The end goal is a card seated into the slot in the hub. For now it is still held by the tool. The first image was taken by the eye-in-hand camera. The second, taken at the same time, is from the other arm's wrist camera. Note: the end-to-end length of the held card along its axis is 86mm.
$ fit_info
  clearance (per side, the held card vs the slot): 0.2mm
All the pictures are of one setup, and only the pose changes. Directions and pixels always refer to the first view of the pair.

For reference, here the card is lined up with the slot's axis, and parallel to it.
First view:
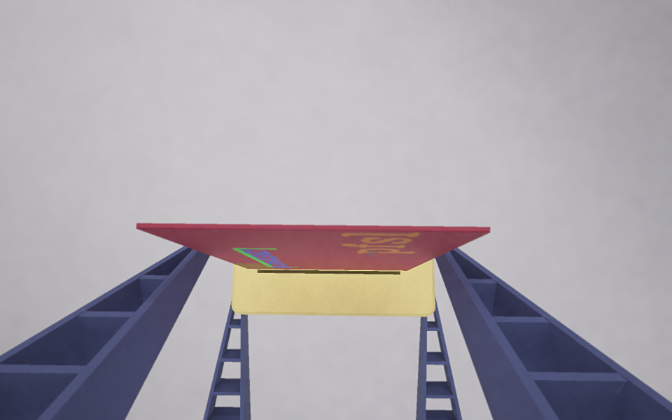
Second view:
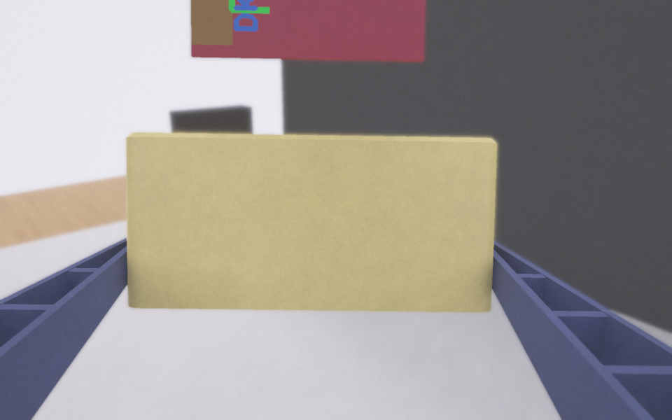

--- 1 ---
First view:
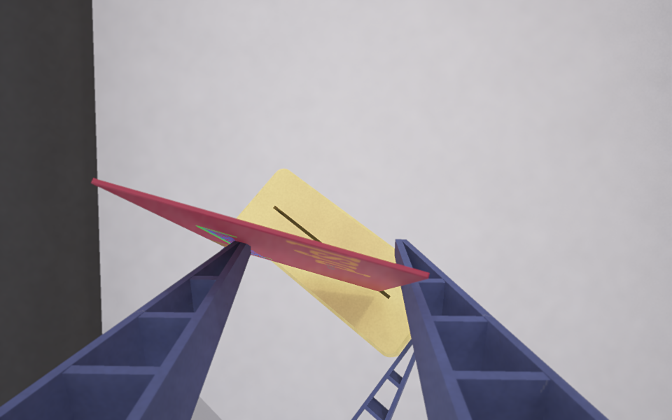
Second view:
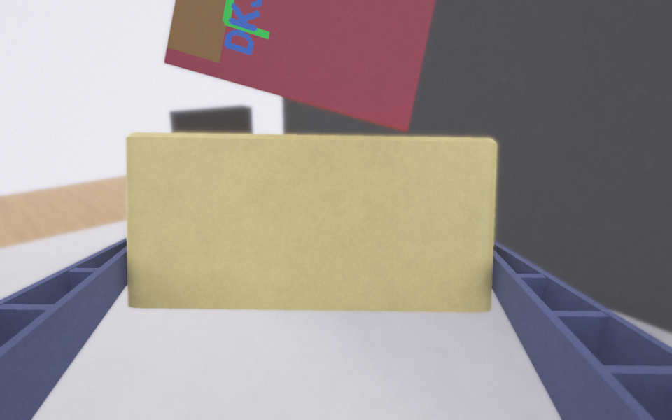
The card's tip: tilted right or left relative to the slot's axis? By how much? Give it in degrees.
Left, 9°
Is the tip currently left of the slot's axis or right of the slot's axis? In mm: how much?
Left, 8 mm
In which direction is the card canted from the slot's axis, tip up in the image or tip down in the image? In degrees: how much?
Up, 6°
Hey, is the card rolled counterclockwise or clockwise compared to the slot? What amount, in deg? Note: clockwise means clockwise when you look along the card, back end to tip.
Counterclockwise, 23°
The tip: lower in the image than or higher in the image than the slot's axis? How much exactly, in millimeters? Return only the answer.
Lower, 8 mm
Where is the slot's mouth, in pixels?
(328, 249)
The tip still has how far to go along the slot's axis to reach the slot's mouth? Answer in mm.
7 mm
